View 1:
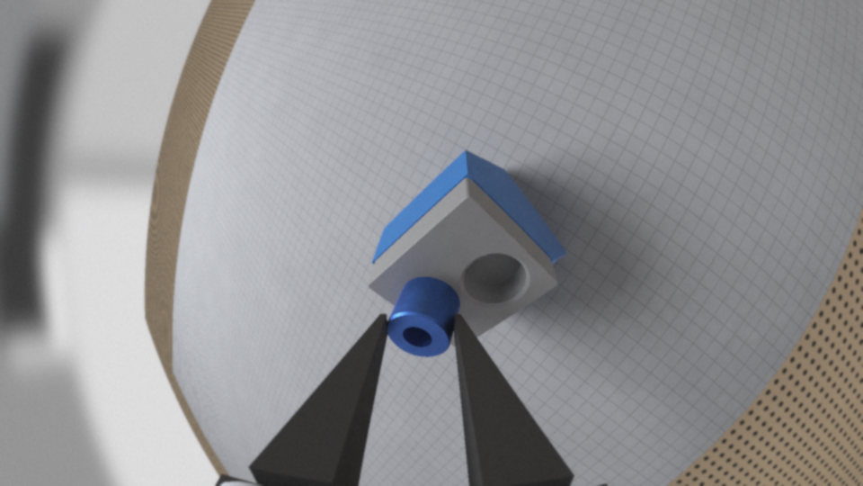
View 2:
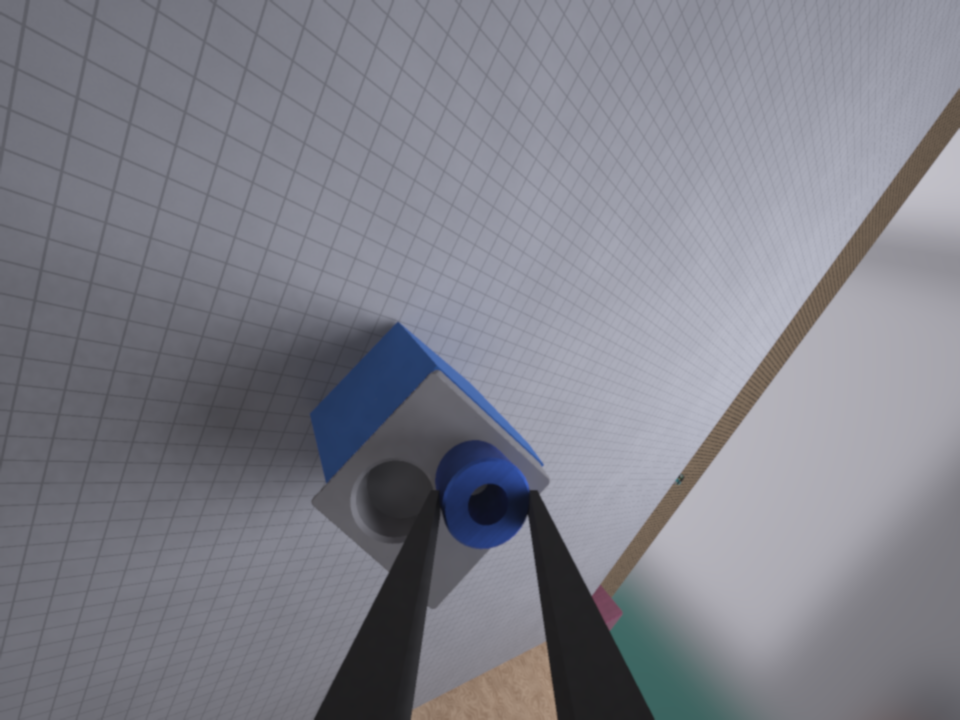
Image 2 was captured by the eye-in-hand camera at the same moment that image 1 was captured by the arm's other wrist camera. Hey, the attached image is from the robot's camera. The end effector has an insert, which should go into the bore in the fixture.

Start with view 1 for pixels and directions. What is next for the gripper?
Swing the insert's back end 10° right, pivoting on its leading end. Move the insert 38.5 mm right and 9.4 mm toward the camera. Then guide it straight in.
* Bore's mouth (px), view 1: (495, 282)
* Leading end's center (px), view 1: (430, 300)
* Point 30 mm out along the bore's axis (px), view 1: (499, 318)
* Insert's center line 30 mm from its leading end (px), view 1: (417, 337)
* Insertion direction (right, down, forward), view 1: [0.07, -0.54, 0.84]
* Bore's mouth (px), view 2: (394, 500)
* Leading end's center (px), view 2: (472, 477)
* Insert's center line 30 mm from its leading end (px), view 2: (488, 504)
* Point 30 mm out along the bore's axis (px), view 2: (379, 533)
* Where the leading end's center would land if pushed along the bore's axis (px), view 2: (472, 474)
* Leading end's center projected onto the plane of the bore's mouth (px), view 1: (431, 295)
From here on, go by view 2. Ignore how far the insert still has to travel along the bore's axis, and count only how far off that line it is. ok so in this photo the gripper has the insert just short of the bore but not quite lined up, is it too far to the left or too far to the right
too far to the right
